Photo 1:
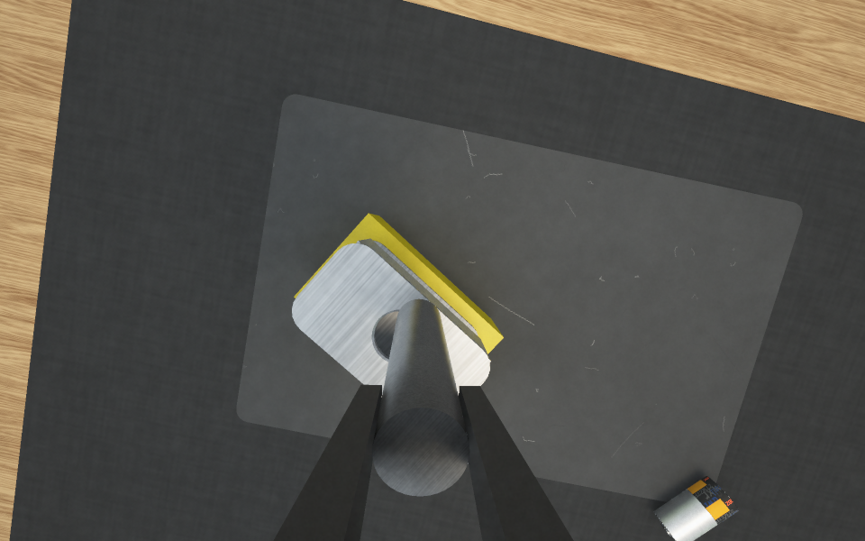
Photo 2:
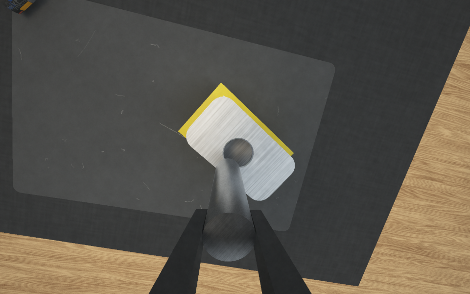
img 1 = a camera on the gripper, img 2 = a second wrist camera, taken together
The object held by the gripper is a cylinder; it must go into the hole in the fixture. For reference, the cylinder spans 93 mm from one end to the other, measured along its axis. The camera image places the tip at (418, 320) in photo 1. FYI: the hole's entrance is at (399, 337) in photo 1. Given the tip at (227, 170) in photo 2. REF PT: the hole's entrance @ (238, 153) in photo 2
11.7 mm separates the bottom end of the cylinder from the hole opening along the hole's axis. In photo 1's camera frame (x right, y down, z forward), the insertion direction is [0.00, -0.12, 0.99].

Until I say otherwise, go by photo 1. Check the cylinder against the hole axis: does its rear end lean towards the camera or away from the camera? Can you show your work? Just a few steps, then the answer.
If it were straight, the cylinder would be seen about 14° from end-on
It's seen about 17° from end-on
Its rear end leans 17 - 14 = 3° away from the camera, so its tip points towards the camera
=> Away

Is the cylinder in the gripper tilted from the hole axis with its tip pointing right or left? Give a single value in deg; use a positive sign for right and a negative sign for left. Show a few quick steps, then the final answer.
Tip at (418, 320)
50 mm back along its center line: (419, 366)
If it were straight, that would be at (414, 359)
The difference has a component of 6.7 px right
At about 3.13 px/mm, that's 6.7 / 3.13 = 2.1 mm
Its rear end leans asin(2.1 / 50) = 2° that way, so its tip points left
=> -2

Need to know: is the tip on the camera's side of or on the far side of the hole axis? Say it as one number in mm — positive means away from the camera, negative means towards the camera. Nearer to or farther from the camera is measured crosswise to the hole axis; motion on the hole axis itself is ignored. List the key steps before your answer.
Photo 1: tip at (418, 320), hole at (399, 337)
Photo 2: tip at (227, 170), hole at (238, 153)
Let g be the gap along the axis, d the offset away from photo 1's camera, and s the offset to the right in photo 1
s ≈ 7.1 mm
In photo 1 it looks -9.4 mm out along the axis: 0.3 g + 0.95 d - 0.06 s = -9.4
In photo 2 it looks 9.8 mm out along the axis: 0.25 g - 0.81 d - 0.52 s = 9.8
Solving: g = 11.5 mm, d = -13.1 mm
=> -13.1

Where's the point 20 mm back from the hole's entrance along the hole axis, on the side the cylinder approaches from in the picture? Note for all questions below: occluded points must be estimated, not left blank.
(396, 350)

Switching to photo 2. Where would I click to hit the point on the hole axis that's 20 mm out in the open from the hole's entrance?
(240, 159)

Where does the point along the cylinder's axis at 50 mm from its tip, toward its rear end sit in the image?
(228, 193)

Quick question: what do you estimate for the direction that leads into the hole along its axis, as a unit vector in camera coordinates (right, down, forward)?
[-0.07, -0.21, 0.98]

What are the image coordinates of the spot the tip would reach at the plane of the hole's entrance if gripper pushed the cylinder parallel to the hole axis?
(227, 165)

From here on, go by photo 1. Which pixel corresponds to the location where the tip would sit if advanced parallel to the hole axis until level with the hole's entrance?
(419, 314)
